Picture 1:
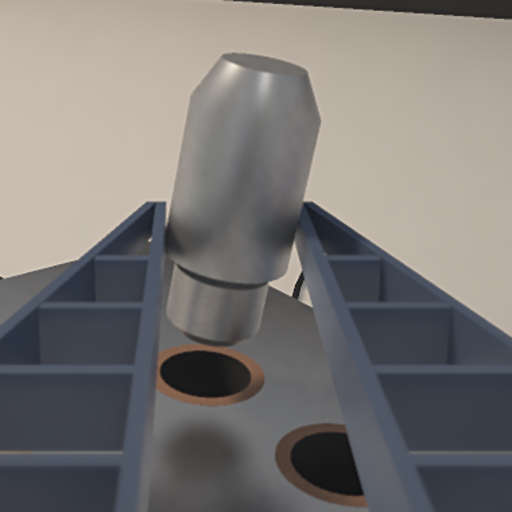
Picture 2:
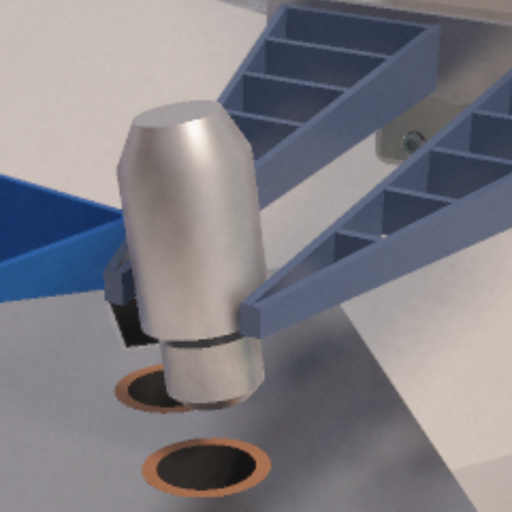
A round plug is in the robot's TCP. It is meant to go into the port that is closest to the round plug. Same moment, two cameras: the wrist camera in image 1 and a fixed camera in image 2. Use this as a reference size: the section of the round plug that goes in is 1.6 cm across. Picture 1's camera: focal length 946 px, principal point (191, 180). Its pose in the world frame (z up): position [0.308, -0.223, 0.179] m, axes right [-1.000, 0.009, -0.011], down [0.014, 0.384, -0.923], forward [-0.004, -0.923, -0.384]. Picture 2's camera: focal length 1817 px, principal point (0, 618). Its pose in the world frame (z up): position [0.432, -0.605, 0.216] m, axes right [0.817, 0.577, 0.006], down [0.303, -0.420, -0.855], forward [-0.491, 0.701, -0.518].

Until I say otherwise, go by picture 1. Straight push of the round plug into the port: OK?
No. Swing the round plug's back end 6° left, pivoting on its tip. Move the round plug 4.4 mm away from the camera. Then slide it straight in.
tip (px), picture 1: (210, 330)
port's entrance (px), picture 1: (205, 373)
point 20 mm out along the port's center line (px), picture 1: (213, 270)
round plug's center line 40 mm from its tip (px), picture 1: (256, 104)
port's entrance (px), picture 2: (206, 466)
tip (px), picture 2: (217, 396)
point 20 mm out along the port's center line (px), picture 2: (201, 355)
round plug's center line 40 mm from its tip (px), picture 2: (182, 155)
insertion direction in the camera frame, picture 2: [0.10, 0.85, 0.52]
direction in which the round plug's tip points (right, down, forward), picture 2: [0.19, 0.86, 0.47]
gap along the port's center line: 10.9 mm
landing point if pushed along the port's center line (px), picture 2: (219, 455)
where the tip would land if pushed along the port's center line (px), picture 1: (205, 386)
